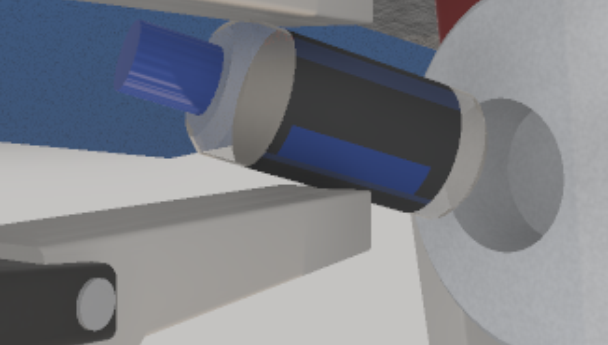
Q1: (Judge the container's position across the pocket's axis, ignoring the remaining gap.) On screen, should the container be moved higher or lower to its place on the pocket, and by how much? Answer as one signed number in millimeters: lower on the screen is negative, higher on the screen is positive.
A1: -3.0 mm
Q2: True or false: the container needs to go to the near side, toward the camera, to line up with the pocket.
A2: True
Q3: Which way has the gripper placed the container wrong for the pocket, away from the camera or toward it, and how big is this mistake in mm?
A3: Away from the camera, 6.1 mm.
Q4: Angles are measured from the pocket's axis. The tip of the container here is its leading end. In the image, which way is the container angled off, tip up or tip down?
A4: Tip down
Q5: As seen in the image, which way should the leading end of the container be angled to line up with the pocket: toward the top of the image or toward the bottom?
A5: top
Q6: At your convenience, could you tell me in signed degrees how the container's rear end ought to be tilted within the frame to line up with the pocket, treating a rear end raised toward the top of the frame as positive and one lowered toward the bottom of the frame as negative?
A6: -17°
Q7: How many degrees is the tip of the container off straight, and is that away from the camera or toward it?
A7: 13°, toward the camera
